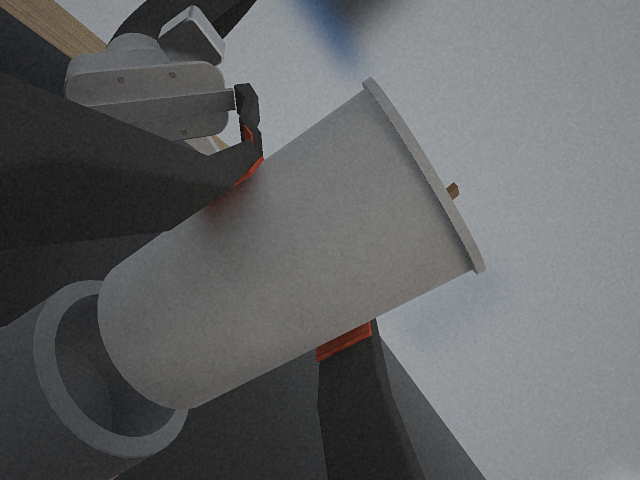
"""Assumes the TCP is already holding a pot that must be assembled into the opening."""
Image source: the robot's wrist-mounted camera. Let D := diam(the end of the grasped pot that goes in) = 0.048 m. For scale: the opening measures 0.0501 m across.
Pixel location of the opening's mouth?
[126, 359]

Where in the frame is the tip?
[170, 328]

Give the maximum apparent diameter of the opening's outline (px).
153

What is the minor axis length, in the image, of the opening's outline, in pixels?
113

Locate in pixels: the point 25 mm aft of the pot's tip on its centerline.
[235, 289]

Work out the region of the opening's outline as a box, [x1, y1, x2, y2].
[54, 294, 180, 436]

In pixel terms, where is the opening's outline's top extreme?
[86, 296]

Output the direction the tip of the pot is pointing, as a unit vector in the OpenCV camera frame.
[-0.83, 0.50, 0.24]

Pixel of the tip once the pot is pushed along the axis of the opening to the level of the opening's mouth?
[106, 368]

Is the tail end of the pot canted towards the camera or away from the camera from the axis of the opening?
towards

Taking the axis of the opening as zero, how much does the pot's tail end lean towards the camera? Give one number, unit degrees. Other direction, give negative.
5.3

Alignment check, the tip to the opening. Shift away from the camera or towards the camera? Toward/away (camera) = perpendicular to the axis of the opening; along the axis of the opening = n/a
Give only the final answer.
away

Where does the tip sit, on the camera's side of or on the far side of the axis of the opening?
camera's side

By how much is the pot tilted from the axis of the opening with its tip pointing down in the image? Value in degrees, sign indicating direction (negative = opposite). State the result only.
-0.9

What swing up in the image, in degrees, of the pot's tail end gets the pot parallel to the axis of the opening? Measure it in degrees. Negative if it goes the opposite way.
0.9

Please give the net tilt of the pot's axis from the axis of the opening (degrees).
5.4
